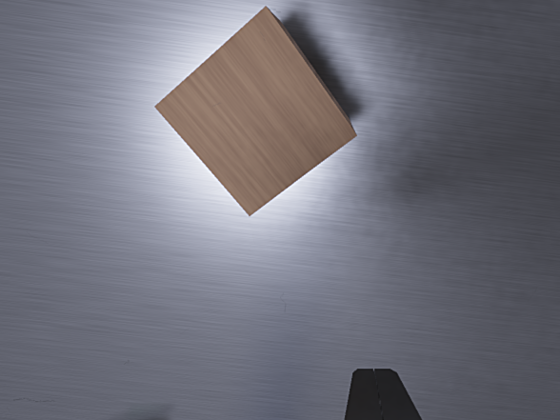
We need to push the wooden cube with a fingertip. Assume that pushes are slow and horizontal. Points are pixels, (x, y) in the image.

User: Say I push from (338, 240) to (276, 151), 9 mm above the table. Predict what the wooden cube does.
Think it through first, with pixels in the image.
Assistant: In the image, it goes mostly up.
The center of mass is at (265, 113). Projected to the push's height, it's at (269, 110).
The push's line passes left of the center of mass.
Pushing up, left of the center of mass, turns it clockwise.
Answer: It slides, and turns clockwise by about 20° (seen from above).
